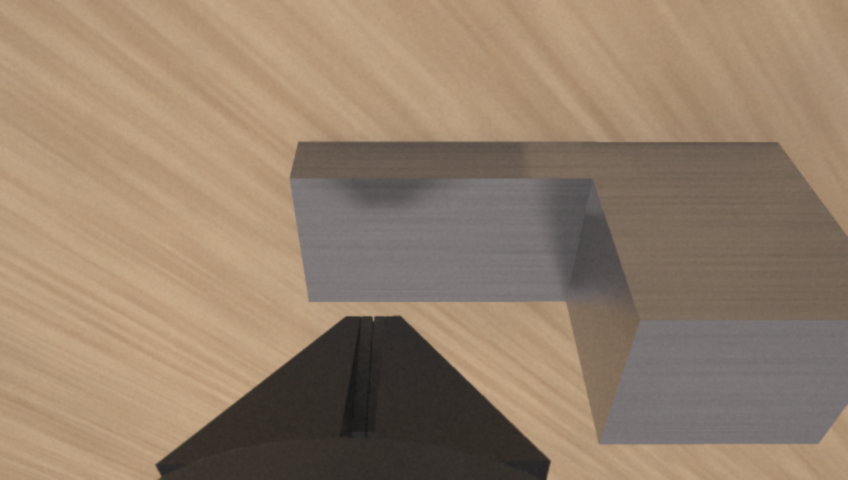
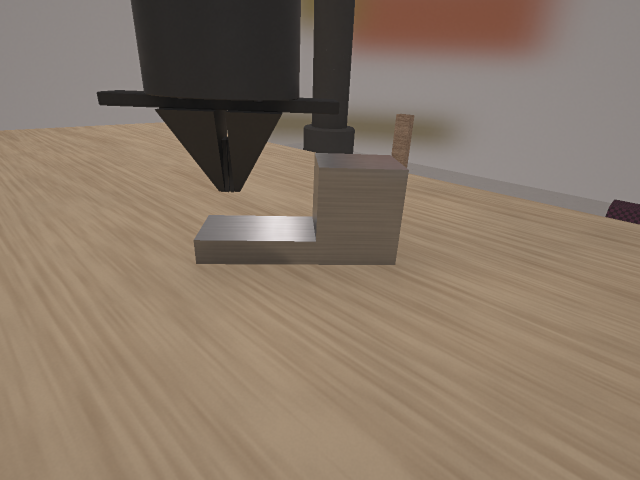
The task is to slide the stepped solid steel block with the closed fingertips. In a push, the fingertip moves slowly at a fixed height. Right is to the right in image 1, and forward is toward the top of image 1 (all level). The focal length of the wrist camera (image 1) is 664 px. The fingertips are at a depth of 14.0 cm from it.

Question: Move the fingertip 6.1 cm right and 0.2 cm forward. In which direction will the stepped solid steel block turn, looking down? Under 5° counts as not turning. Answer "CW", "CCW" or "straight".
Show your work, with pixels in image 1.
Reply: The push goes from [374, 328] to [667, 321].
In image 1, it goes mostly right.
The center of mass is at [619, 267]. Projected to the push's height, it's at [636, 319].
The push's line passes through the center of mass.
Pushing right, through the center of mass, slides it with almost no turn.
Answer: straight

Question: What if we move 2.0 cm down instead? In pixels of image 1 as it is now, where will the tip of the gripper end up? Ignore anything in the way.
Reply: [378, 264]

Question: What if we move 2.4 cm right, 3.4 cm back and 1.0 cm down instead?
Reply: [478, 385]

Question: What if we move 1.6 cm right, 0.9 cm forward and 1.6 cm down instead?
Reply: [451, 246]

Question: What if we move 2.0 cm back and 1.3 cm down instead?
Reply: [381, 341]

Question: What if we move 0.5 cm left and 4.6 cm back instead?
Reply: [362, 447]

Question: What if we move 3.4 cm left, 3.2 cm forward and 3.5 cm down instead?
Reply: [219, 108]

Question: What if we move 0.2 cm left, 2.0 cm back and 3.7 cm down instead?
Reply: [378, 273]
